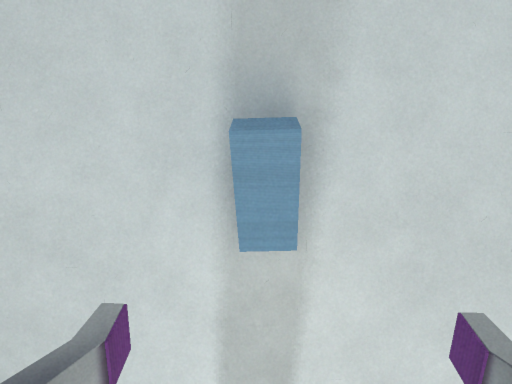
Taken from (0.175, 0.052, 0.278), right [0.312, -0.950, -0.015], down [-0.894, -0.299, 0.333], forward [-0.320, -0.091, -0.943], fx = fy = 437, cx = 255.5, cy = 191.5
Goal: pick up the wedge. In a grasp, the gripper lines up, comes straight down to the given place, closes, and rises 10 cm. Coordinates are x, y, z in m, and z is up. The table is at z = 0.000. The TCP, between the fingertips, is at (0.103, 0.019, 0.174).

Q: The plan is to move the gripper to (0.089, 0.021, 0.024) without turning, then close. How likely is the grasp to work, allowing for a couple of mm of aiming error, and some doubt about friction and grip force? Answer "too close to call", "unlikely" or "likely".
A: too close to call
